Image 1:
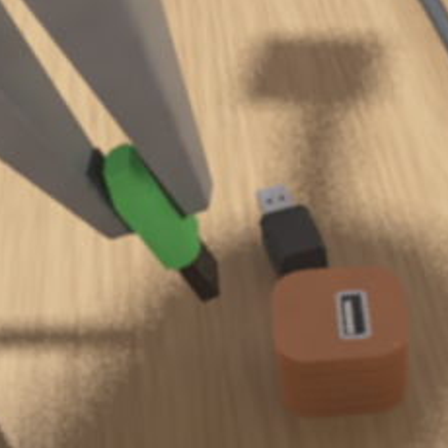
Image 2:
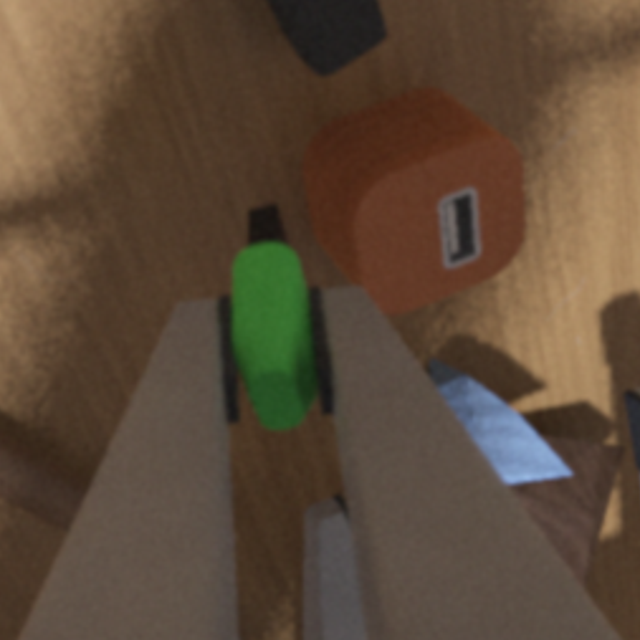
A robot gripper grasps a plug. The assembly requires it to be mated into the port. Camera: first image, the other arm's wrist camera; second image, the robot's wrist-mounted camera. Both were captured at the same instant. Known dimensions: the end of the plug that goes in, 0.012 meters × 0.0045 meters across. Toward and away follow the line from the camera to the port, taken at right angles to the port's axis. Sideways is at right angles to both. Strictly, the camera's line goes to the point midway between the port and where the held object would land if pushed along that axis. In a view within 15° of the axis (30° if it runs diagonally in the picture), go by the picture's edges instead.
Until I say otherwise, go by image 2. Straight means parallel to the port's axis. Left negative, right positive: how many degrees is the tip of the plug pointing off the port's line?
18°
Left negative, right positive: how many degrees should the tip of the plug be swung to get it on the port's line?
-18°
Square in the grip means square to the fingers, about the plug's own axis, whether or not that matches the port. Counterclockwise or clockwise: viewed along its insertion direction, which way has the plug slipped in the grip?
It has slipped counterclockwise in the grip.
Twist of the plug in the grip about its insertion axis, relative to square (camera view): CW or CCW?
CCW
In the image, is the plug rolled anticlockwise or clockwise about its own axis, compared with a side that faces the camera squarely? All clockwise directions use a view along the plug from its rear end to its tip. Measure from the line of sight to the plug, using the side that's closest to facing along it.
Anticlockwise
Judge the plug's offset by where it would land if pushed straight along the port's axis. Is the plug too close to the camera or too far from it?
Too close
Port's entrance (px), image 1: (353, 314)
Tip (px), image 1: (210, 282)
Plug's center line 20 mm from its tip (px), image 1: (161, 217)
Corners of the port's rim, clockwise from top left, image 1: (339, 295), (361, 293), (366, 334), (344, 336)
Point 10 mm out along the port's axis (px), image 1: (352, 280)
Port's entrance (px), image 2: (459, 228)
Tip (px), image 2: (271, 238)
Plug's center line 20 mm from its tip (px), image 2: (274, 323)
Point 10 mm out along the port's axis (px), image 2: (493, 260)
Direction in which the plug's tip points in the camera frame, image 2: [0.02, -0.59, 0.81]
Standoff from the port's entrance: 1.1 mm
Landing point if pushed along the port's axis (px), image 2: (268, 235)
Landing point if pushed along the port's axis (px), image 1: (211, 286)
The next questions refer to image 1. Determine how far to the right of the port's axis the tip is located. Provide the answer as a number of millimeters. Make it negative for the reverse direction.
-30.3
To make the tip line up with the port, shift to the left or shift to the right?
Right
